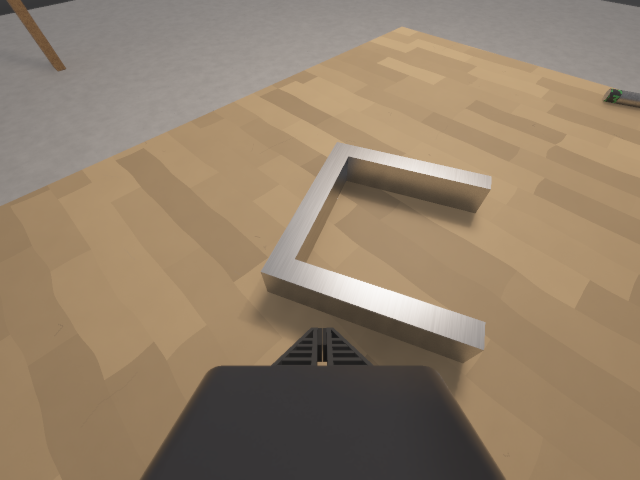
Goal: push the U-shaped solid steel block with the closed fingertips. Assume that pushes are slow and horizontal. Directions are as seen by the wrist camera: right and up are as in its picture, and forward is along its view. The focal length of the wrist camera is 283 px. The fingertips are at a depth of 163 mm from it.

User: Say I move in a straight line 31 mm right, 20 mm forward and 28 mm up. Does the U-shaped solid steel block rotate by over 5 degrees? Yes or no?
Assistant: Yes
